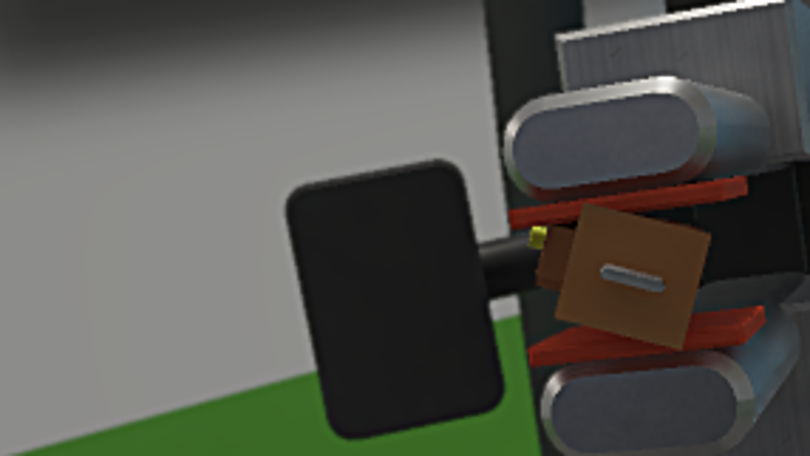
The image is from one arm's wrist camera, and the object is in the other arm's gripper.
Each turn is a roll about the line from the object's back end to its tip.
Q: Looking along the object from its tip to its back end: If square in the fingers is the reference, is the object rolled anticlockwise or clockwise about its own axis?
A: Clockwise
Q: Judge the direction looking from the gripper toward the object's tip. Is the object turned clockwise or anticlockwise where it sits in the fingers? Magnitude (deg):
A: Anticlockwise, 22.3°
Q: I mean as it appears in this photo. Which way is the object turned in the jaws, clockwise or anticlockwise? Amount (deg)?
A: Clockwise, 22.3°
